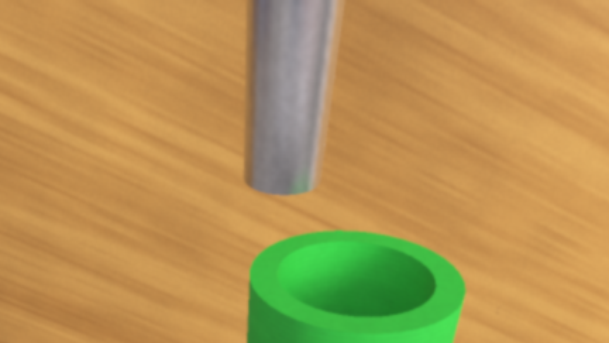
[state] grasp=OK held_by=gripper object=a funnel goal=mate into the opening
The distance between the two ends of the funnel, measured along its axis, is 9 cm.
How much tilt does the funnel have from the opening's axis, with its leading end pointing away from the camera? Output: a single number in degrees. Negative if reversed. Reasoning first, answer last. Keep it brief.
Leading end at (281, 178)
10 mm back along its center line: (289, 73)
If it were straight, that would be at (288, 72)
The difference has a component of 1.3 px closer to the camera
At about 2.94 px/mm, that's 1.3 / 2.94 = 0.4 mm
Its tail end leans asin(0.4 / 10) = 2° that way, so its leading end points farther from the camera
Answer: 2
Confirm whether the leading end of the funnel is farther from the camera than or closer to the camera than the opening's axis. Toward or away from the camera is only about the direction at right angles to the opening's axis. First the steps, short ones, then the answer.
Leading end at (281, 178), opening at (355, 276)
Gap along the axis ≈ 8.4 mm
Pushed straight in, it lands at (276, 254)
Its miss has a component of 16.2 px farther from the camera
Scale that way ≈ 4.43 px/mm
Offset = 16.2 / 4.43 = 3.7 mm
Answer: Farther
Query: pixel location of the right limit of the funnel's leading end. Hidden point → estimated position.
(320, 181)
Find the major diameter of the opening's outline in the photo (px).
159 px
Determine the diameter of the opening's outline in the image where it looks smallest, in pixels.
74 px
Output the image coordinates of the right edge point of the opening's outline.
(435, 282)
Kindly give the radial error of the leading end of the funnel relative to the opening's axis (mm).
9.2 mm
